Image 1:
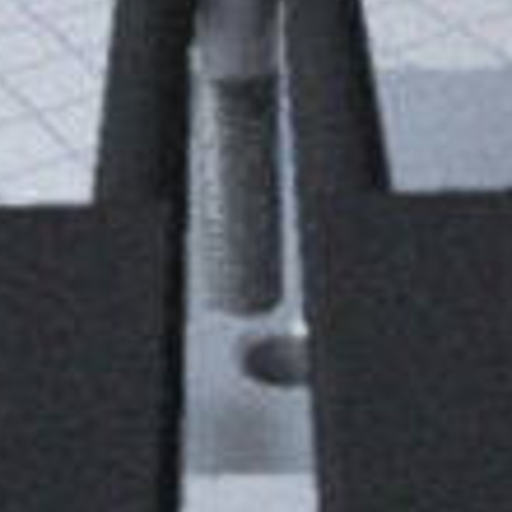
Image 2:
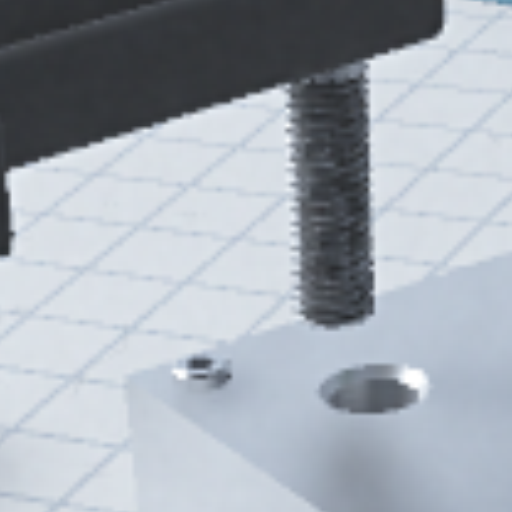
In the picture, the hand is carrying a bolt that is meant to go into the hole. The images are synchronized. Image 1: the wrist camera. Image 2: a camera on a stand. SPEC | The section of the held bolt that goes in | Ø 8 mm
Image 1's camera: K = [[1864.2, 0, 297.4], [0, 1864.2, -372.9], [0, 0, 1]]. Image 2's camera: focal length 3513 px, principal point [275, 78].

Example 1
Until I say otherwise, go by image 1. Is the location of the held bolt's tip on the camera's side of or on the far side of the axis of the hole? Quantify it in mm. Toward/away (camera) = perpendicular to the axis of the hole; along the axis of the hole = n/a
1 mm to the camera's side

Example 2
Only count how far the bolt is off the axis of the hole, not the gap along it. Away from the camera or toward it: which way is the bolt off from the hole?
toward

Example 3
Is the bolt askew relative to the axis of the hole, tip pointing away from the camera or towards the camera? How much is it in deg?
2.4° towards

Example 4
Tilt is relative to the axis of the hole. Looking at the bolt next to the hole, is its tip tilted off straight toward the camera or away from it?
Its tip is tilted off toward the camera.
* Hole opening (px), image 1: [287, 352]
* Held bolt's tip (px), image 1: [243, 300]
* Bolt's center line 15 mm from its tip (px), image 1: [240, 156]
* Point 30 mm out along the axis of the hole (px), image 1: [282, 72]
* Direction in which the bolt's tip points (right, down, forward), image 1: [0.01, 0.98, 0.22]
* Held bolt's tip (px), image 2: [333, 313]
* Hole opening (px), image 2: [374, 388]
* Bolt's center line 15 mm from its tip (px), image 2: [329, 165]
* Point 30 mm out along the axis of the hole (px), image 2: [353, 92]
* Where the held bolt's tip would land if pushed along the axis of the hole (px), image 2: [338, 378]
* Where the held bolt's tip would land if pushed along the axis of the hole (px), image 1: [244, 361]

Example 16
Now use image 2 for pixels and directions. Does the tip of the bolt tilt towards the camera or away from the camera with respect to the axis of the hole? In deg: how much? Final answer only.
1.1° towards

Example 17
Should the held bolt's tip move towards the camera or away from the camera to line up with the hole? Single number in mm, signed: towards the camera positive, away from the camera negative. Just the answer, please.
3
